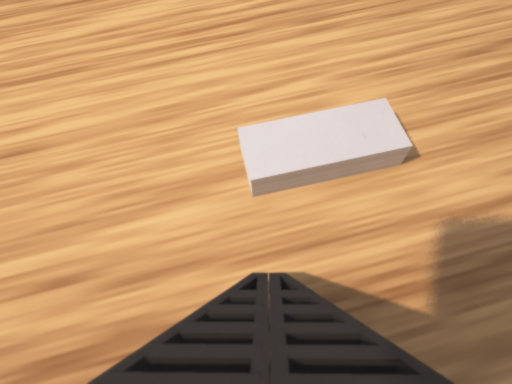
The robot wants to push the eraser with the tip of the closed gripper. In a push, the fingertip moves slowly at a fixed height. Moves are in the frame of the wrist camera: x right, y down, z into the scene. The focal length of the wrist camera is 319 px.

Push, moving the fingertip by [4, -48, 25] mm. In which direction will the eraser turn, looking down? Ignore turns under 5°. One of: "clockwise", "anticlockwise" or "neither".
clockwise

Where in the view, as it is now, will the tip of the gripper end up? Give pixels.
[275, 126]

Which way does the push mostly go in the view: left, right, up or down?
up

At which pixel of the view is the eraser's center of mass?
[320, 146]
